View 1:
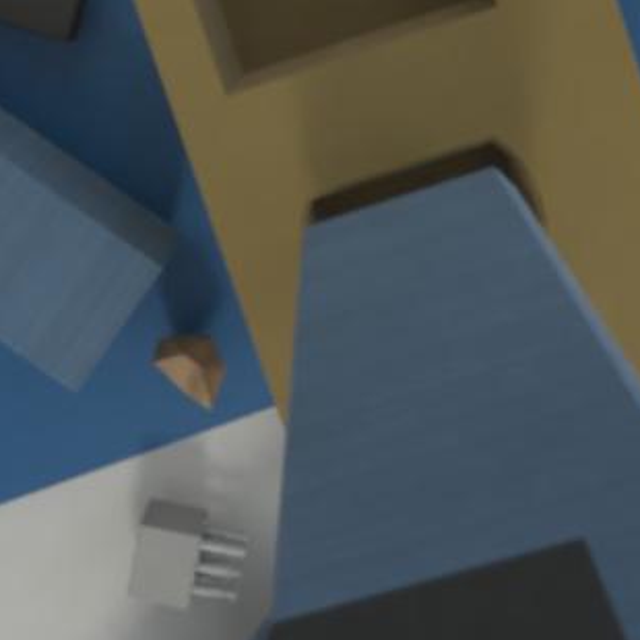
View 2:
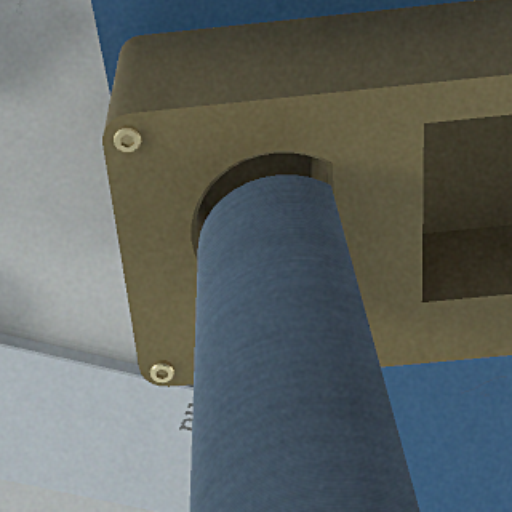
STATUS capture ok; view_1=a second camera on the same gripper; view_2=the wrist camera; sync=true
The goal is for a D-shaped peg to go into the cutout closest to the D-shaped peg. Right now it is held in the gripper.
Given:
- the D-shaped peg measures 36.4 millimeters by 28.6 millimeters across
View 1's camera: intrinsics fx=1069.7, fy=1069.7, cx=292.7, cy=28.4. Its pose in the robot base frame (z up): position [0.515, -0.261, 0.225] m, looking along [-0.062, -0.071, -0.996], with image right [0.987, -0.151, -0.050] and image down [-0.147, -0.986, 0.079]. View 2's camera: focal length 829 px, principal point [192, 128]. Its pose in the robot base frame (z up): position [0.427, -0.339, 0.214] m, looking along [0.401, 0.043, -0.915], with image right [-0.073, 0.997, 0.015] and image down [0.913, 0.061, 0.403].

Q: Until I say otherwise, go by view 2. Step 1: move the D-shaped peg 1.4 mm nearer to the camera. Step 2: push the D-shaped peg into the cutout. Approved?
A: Not yet. That move goes the wrong way. Tilt the D-shaped peg's back end 2° to the right, pivoting on its tip. Shift the D-shaped peg 1.4 mm further from the camera. Then guide it straight in.
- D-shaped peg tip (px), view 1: [420, 260]
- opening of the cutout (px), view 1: [423, 236]
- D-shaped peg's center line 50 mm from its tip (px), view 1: [458, 415]
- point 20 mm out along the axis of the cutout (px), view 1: [433, 274]
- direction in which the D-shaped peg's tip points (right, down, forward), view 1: [0.04, -0.12, 0.99]
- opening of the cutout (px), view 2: [280, 231]
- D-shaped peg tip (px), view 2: [284, 251]
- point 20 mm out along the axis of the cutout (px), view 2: [291, 282]
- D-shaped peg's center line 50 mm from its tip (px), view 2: [308, 425]
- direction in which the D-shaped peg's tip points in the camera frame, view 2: [0.02, -0.41, 0.91]
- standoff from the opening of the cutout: 10.4 mm
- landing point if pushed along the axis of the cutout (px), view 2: [278, 226]
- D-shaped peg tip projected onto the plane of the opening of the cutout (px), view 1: [415, 241]
